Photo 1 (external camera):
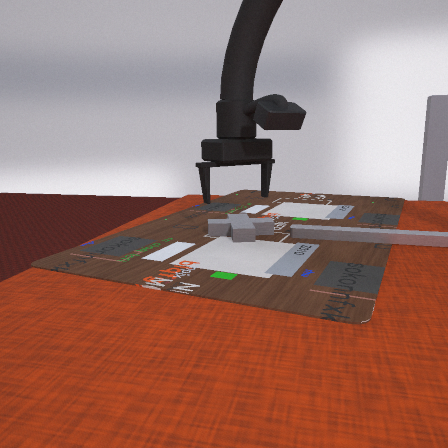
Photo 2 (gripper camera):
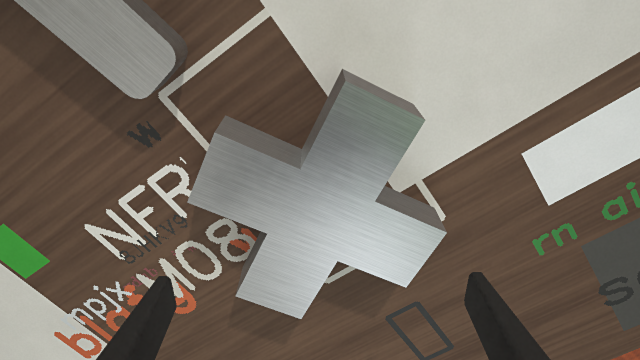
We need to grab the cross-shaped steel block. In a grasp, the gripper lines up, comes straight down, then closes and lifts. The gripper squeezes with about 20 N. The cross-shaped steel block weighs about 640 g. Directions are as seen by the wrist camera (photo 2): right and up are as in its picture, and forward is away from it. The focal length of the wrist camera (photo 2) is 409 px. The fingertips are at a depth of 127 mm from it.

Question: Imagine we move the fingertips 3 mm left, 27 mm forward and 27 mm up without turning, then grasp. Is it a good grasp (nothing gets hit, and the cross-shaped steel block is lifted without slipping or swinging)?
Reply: Yes

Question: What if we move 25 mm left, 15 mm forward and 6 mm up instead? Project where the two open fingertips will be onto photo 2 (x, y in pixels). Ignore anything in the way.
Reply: [117, 264] and [379, 260]

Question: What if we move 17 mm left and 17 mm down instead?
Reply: [119, 345] and [412, 341]

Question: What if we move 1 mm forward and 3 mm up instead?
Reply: [174, 281] and [465, 277]
